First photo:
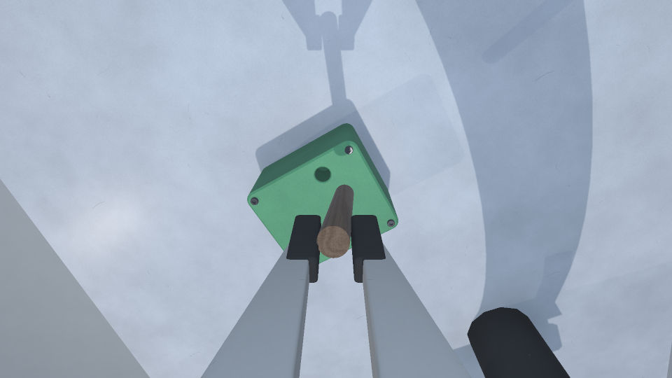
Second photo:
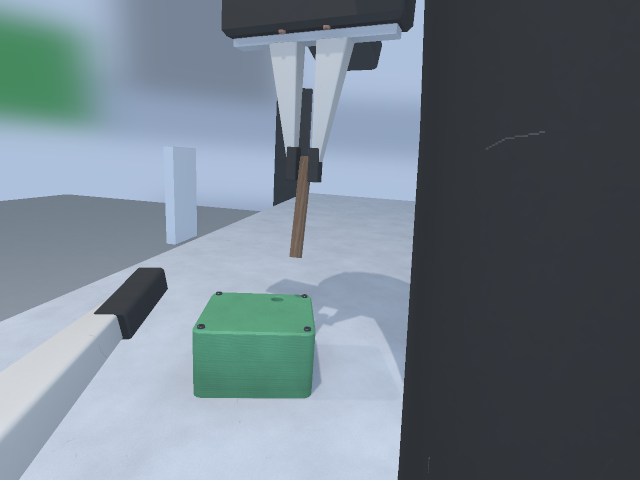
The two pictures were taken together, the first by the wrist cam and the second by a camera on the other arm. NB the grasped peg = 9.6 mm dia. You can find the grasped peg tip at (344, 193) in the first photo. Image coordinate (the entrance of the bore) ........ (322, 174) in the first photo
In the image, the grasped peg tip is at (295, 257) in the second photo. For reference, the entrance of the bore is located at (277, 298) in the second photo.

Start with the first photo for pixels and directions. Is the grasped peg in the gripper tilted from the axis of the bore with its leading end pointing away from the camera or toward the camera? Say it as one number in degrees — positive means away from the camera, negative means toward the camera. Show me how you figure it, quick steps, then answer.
Leading end at (344, 193)
50 mm back along its center line: (338, 218)
If it were straight, that would be at (347, 249)
The difference has a component of 28.2 px toward the camera
At about 2.33 px/mm, that's 28.2 / 2.33 = 12.1 mm
Its tail end leans asin(12.1 / 50) = 14° that way, so its leading end points away from the camera
Final answer: 14
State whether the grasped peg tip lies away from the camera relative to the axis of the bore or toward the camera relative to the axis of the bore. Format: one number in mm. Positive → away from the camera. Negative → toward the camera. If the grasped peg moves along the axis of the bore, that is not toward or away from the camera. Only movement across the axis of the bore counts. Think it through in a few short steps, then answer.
The first photo: leading end at (344, 193), bore at (322, 174)
The second photo: leading end at (295, 257), bore at (277, 298)
Let g be the gap along the axis, d the offset away from the first photo's camera, and s the offset to the right in the first photo
s ≈ 12.3 mm
In the first photo it looks 8.6 mm out along the axis: 0.37 g + 0.93 d - 0.08 s = 8.6
In the second photo it looks 31.3 mm out along the axis: 0.92 g - 0.32 d - 0.21 s = 31.3
Solving: g = 35.5 mm, d = -3.8 mm
Final answer: -3.8
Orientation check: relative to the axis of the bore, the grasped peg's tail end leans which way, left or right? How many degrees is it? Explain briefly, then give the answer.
Leading end at (344, 193)
50 mm back along its center line: (338, 218)
If it were straight, that would be at (347, 249)
The difference has a component of 9.8 px left
At about 2.7 px/mm, that's 9.8 / 2.7 = 3.6 mm
Its tail end leans asin(3.6 / 50) = 4° that way, so its leading end points right
Final answer: 4° left
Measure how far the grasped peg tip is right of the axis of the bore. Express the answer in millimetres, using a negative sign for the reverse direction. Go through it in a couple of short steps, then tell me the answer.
Leading end at (344, 193), bore at (322, 174)
Gap along the axis ≈ 35.4 mm
Pushed straight in, it lands at (343, 169)
Its miss has a component of 20.3 px right
Scale that way ≈ 1.64 px/mm
Offset = 20.3 / 1.64 = 12.4 mm
Final answer: 12.4
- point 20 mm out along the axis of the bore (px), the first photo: (321, 187)
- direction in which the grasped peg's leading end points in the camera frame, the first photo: [0.07, -0.17, 0.98]
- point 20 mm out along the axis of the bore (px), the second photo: (278, 274)
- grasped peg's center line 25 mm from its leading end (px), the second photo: (299, 224)
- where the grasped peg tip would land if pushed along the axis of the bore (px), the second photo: (293, 301)
